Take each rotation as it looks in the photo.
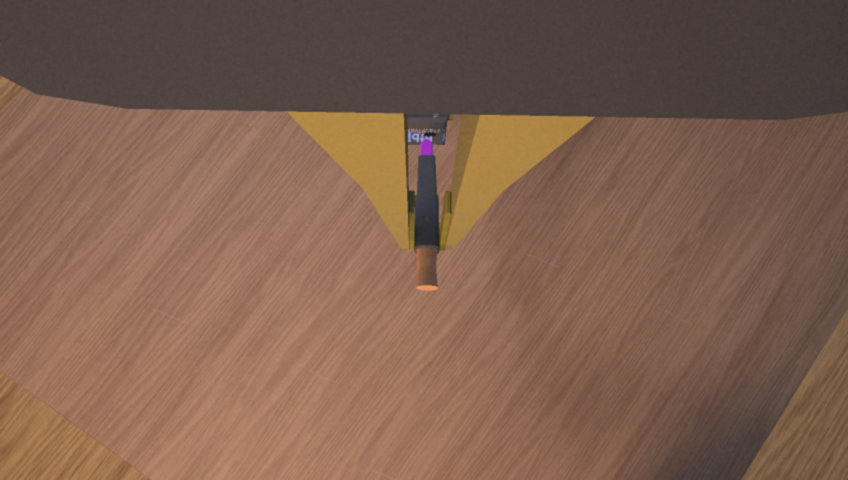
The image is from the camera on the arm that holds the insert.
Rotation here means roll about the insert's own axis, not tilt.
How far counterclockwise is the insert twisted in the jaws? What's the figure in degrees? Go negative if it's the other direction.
0
